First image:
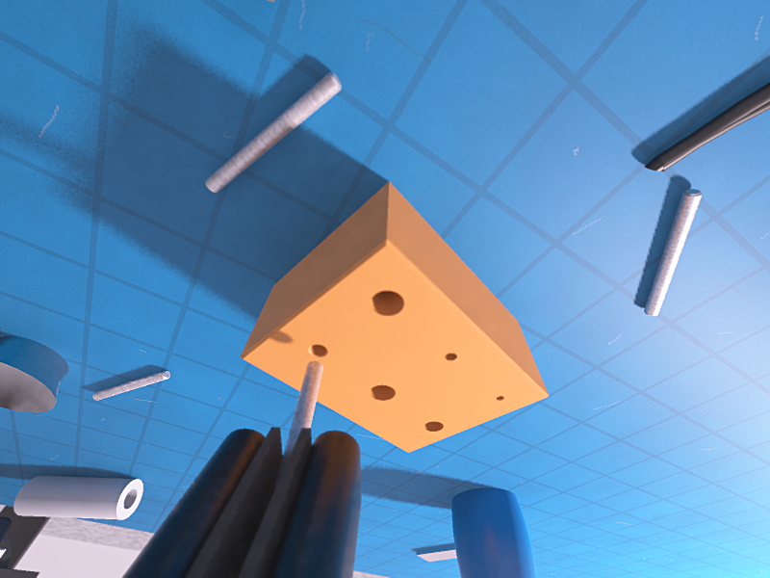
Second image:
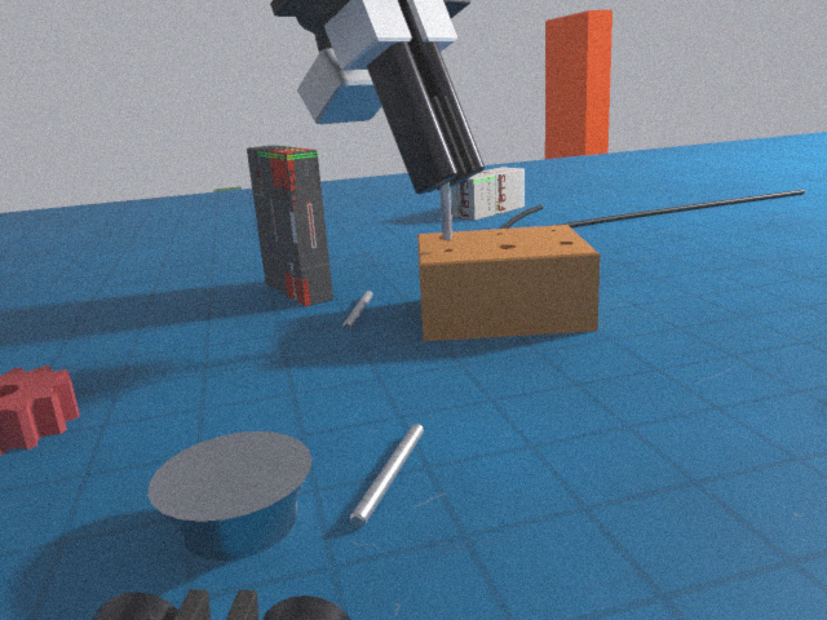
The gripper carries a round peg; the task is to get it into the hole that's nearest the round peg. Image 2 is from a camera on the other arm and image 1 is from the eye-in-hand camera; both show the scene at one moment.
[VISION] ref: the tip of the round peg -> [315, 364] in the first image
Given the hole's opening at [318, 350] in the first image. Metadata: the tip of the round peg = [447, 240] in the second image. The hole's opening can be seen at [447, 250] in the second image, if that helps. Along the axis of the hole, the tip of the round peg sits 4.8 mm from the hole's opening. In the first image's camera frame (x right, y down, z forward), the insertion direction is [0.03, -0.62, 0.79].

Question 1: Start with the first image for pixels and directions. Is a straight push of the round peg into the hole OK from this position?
Yes. It's lined up and straight, so slide it straight in.
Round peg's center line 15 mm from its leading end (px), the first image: [303, 413]
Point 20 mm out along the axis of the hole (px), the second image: [445, 207]
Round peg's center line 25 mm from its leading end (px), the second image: [444, 186]
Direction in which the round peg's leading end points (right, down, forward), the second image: [0.06, 0.94, 0.32]
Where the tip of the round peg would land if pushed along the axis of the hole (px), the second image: [448, 250]
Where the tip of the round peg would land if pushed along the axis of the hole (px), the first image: [318, 351]
